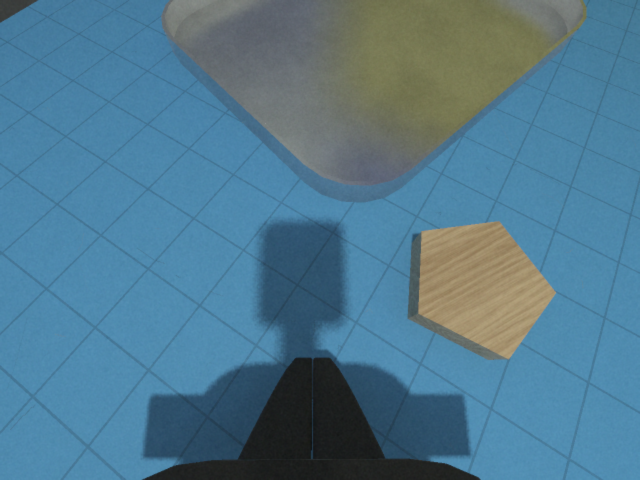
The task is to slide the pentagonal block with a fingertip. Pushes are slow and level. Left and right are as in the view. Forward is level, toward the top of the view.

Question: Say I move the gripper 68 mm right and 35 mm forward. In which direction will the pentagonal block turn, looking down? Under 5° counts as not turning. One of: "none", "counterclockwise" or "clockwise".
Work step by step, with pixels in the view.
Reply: The push goes from (312, 369) to (458, 288).
In the view, it goes mostly right.
The center of mass is at (471, 284).
The push's line passes through the center of mass.
Pushing right, through the center of mass, slides it with almost no turn.
Answer: none

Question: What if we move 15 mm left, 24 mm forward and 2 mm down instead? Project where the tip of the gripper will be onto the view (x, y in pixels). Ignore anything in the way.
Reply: (280, 311)
